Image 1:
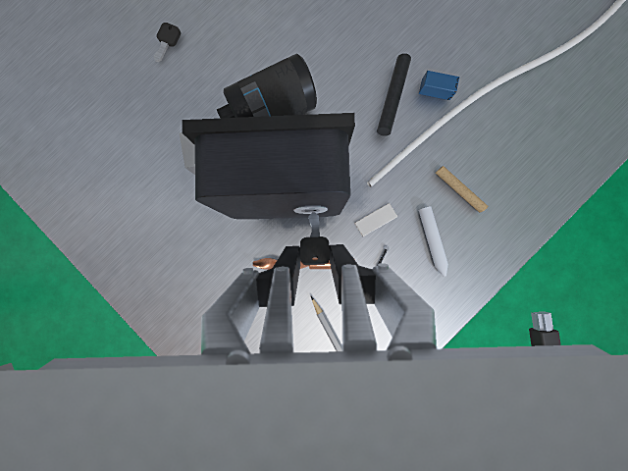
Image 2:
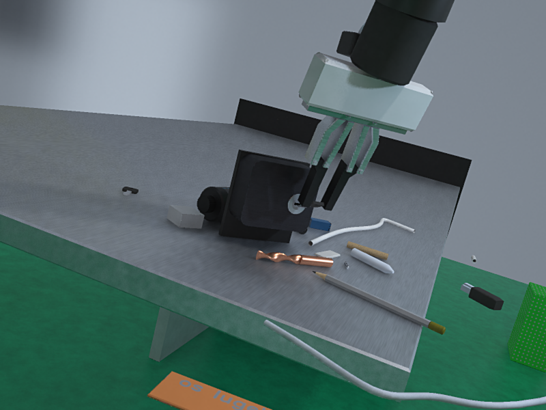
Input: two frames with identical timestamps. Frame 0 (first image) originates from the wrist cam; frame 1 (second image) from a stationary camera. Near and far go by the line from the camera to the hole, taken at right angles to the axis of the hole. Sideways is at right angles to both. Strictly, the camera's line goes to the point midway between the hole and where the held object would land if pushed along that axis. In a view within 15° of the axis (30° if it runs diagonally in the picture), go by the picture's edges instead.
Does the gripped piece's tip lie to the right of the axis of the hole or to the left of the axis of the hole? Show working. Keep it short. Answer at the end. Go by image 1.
Tip at (313, 213), hole at (310, 210)
Gap along the axis ≈ 1.4 mm
Pushed straight in, it lands at (313, 211)
Its miss has a component of 2.7 px to the right
Scale that way ≈ 1.38 px/mm
Offset = 2.7 / 1.38 = 2.0 mm
Final answer: Right

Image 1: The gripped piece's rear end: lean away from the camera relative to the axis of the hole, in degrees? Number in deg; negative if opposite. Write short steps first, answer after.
If it were straight, the gripped piece would be seen about 79° from end-on
It's seen about 56° from end-on
Its rear end leans 79 - 56 = 23° nearer to the camera, so its tip points further from the camera
Final answer: -23

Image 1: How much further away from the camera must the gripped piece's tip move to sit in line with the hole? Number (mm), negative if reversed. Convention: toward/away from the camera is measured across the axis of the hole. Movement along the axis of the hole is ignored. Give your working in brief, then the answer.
Image 1: tip at (313, 213), hole at (310, 210)
Image 2: tip at (298, 207), hole at (297, 204)
Let g be the gap along the axis, d the offset away from image 1's camera, and s the offset to the right in image 1
s ≈ 2.0 mm
In image 1 it looks 2.0 mm out along the axis: 0.98 g + 0.2 d = 2.0
In image 2 it looks 2.2 mm across the axis (down is positive): 0.95 d - 0.32 s = 2.2
Solving: g = 1.4 mm, d = 3.0 mm
Final answer: -3.0
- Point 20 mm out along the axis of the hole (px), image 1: (311, 238)
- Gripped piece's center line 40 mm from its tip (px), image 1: (315, 264)
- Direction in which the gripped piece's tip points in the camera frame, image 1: [-0.02, -0.90, 0.44]
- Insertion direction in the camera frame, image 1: [-0.03, -1.00, 0.05]
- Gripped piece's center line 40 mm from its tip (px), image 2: (318, 203)
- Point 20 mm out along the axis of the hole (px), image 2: (305, 209)
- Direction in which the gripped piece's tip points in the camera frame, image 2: [-0.50, 0.11, 0.86]
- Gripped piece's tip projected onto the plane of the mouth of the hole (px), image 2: (298, 206)
